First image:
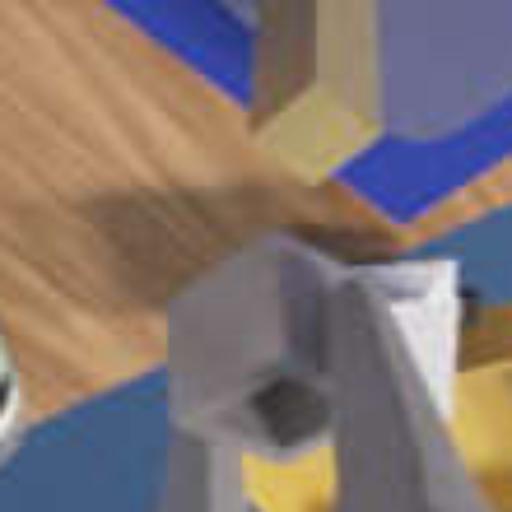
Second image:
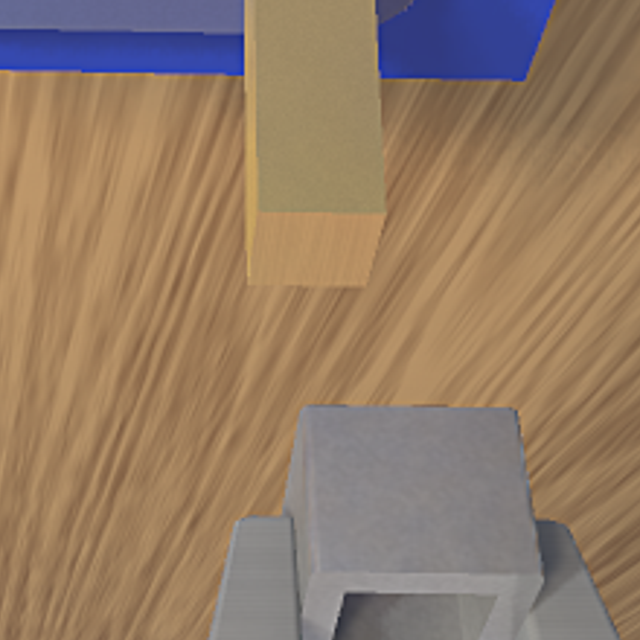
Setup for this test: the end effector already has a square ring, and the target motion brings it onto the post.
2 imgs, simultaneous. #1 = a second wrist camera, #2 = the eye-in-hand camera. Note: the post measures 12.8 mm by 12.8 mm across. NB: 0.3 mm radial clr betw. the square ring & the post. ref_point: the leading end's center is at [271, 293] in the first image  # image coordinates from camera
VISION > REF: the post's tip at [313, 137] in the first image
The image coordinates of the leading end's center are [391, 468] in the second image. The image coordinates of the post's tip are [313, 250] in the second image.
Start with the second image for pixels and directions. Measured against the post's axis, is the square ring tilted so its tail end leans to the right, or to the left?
right

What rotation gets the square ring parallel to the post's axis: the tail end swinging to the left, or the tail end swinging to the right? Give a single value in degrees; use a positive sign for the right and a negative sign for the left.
-2

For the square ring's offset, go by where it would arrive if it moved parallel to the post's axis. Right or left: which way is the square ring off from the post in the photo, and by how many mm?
Right, 6.9 mm

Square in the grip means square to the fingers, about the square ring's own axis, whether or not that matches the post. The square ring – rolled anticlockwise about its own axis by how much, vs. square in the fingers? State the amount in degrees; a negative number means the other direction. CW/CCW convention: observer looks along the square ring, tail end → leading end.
0

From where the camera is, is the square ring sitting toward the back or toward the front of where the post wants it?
back

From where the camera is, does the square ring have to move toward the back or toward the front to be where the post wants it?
front

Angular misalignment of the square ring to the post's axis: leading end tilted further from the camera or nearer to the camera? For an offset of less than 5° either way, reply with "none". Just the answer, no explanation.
further
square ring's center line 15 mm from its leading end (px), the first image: [281, 393]
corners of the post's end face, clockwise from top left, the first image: [247, 139], [315, 83], [381, 135], [311, 186]
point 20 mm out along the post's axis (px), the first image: [312, 239]
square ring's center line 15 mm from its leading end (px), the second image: [405, 601]
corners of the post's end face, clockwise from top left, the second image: [257, 211], [386, 214], [365, 287], [246, 284]
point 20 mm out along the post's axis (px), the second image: [318, 422]
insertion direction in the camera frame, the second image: [0.02, -0.93, 0.36]
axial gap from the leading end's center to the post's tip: 24.9 mm
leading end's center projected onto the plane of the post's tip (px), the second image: [381, 252]
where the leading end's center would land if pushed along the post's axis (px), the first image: [277, 165]

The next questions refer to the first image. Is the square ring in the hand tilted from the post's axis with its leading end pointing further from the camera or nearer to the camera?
nearer

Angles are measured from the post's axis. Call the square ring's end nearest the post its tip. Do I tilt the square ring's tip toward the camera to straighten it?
No.

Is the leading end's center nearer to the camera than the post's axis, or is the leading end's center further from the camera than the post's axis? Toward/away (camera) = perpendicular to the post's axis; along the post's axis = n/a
further

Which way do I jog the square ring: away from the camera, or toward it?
toward
